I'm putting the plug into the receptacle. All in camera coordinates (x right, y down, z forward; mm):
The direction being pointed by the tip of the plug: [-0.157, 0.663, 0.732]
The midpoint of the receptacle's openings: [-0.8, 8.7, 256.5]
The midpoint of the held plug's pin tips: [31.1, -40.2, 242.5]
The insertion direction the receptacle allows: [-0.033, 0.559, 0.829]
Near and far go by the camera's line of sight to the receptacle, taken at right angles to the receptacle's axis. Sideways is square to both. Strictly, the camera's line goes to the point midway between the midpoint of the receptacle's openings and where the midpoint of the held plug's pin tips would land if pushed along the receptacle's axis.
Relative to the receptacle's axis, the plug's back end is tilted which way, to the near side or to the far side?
Far side
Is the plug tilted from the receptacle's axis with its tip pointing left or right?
Left
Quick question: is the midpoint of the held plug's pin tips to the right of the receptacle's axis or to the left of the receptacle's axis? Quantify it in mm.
26 mm right
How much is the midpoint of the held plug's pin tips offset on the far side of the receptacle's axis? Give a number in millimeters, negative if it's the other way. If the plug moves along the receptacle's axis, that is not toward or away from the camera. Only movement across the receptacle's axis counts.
37
